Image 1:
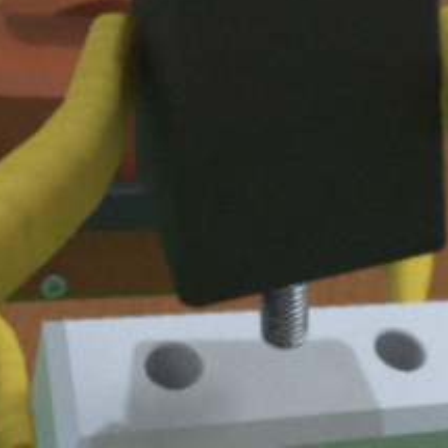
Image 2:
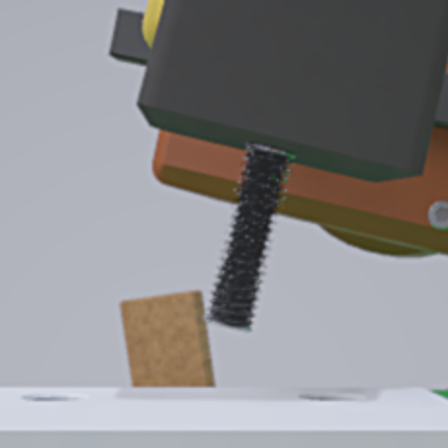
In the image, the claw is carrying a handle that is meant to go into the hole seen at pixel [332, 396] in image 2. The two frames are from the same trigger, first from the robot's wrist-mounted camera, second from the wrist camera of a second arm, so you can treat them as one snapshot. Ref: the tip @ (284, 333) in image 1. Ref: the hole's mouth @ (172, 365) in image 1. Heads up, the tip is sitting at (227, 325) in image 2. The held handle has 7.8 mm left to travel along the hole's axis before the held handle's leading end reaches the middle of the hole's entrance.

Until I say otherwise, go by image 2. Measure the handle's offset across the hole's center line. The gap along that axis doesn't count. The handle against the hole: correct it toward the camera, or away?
toward the camera
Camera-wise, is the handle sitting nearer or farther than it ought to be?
farther
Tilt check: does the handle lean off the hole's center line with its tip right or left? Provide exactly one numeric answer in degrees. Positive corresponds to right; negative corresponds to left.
-13.7
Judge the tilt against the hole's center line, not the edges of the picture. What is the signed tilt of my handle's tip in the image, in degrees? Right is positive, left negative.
-13.7°
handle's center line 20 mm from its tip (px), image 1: (280, 197)
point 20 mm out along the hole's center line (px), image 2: (336, 215)
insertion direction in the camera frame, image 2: [0.00, 0.99, 0.16]
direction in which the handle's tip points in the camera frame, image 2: [-0.23, 0.95, 0.22]
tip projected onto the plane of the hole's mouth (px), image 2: (227, 393)
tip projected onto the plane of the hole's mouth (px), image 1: (270, 380)
